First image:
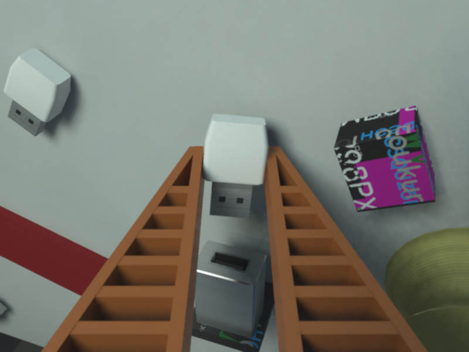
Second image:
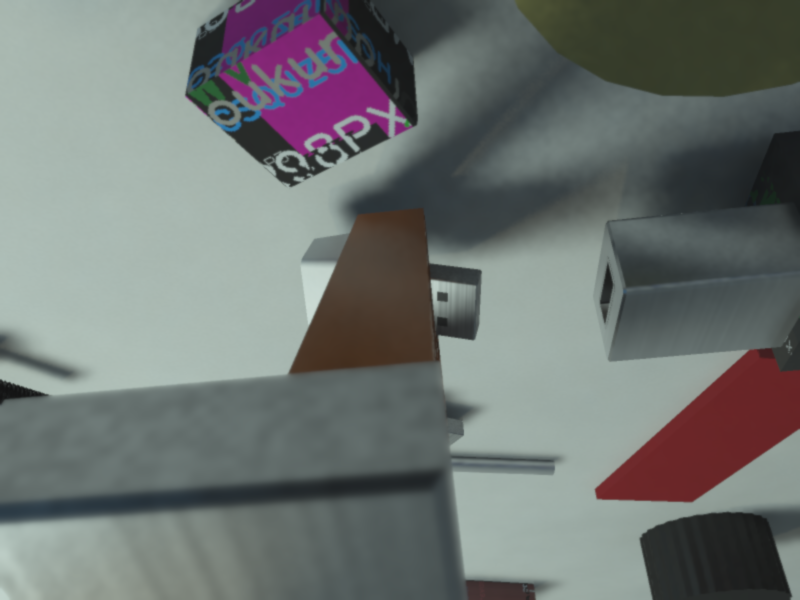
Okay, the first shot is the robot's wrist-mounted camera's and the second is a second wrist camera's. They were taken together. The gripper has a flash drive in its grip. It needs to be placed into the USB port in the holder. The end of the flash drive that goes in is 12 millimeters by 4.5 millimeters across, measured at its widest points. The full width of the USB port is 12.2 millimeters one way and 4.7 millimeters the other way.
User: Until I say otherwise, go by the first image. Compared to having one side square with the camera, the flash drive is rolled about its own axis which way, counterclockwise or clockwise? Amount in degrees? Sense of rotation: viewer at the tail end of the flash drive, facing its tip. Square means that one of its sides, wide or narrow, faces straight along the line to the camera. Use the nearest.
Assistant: 3 degrees counterclockwise

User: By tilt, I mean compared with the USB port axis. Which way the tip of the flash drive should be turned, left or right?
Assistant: It should be turned to the right.

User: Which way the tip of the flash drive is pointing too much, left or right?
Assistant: It points too much to the left.

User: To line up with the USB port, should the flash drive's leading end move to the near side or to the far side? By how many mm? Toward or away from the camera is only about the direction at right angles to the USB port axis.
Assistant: 0.1 mm to the near side

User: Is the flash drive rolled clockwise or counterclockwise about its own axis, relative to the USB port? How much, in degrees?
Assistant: 19 degrees counterclockwise

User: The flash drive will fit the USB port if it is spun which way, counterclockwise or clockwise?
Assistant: clockwise

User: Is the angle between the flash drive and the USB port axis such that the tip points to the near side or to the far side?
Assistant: Near side
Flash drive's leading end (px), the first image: (229, 213)
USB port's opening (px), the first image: (229, 261)
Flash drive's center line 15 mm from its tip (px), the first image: (233, 167)
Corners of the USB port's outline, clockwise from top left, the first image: (215, 251), (249, 260), (245, 271), (210, 262)
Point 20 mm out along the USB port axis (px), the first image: (229, 216)
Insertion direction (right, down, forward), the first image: [0.00, 0.80, 0.60]
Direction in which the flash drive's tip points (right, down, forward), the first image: [-0.09, 0.92, 0.38]
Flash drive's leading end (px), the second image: (478, 305)
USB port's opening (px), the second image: (606, 294)
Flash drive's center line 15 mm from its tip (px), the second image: (392, 293)
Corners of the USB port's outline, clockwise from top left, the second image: (608, 260), (613, 284), (605, 325), (599, 302)
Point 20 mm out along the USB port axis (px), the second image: (485, 305)
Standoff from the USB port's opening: 21.2 mm
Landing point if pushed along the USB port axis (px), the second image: (606, 293)
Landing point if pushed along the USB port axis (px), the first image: (229, 261)

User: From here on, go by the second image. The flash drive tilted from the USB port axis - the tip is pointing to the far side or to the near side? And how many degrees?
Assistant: 8 degrees to the near side

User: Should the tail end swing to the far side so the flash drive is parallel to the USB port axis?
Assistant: No
